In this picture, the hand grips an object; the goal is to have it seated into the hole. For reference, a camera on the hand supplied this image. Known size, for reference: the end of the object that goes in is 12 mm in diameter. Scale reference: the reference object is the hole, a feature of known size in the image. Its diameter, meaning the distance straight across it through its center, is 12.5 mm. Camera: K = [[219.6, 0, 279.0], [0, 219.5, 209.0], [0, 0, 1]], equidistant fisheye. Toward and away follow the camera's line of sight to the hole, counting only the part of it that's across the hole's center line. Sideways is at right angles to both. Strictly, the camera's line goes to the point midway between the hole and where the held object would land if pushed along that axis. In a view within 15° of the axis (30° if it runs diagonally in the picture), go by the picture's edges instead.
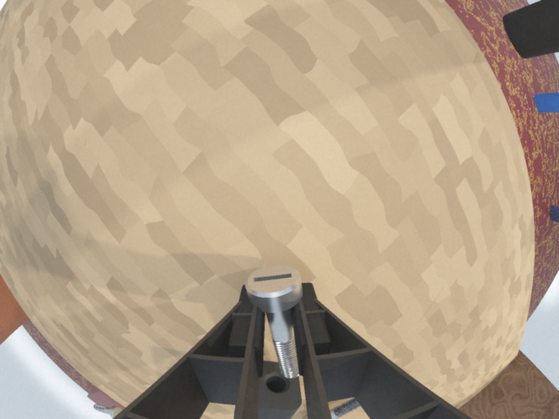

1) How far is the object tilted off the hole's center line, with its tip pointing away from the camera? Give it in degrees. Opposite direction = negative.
10

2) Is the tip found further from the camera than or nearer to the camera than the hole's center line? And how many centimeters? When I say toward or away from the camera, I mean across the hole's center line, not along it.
further, 0.61 cm

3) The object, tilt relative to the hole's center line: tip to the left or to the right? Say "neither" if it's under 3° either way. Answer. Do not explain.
right

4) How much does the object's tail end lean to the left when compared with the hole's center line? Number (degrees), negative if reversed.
19

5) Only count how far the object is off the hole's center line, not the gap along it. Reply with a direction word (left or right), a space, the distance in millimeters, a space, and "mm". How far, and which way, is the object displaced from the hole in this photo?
right 4.7 mm

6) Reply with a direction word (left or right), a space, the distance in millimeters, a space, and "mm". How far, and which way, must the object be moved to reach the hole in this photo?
left 4.7 mm

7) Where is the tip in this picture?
(291,371)

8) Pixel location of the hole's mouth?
(276,382)

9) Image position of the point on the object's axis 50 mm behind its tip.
(279,313)

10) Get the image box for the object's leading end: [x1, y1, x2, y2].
[281, 363, 301, 378]

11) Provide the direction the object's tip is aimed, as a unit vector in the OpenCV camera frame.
[0.14, 0.95, 0.27]

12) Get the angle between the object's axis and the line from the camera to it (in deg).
33°

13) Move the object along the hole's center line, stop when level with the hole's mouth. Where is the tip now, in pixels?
(287,378)
